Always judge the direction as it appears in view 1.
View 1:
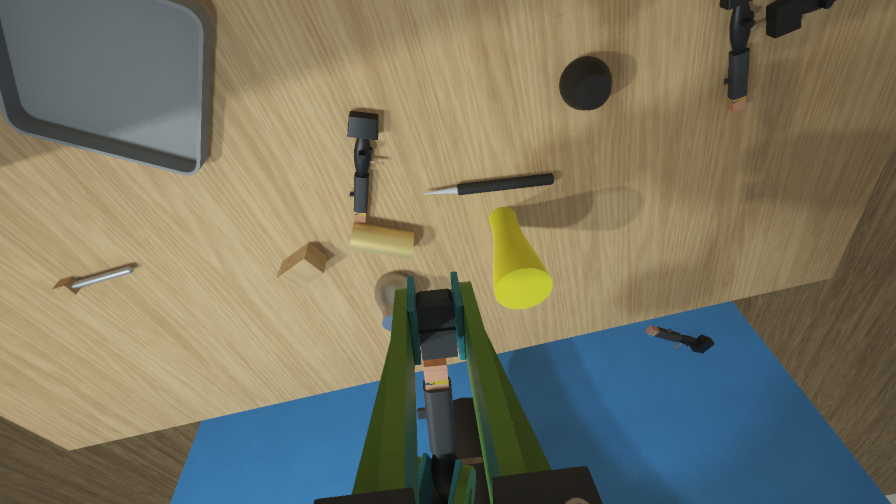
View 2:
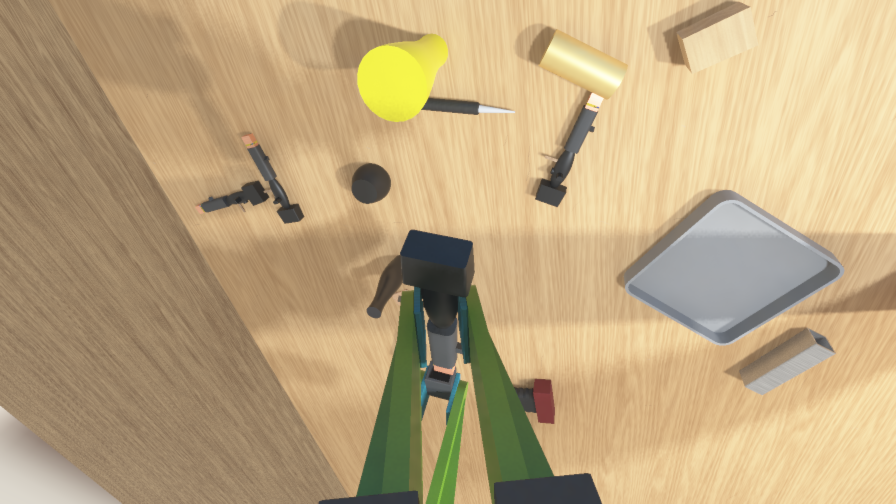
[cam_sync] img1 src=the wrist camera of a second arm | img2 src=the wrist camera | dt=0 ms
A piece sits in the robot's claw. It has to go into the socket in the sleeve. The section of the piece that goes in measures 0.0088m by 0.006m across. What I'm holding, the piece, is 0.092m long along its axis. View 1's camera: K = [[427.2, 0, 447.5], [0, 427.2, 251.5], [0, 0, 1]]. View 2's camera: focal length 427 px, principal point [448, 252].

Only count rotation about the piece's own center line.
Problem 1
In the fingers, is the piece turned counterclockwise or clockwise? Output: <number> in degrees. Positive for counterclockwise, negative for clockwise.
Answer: 20
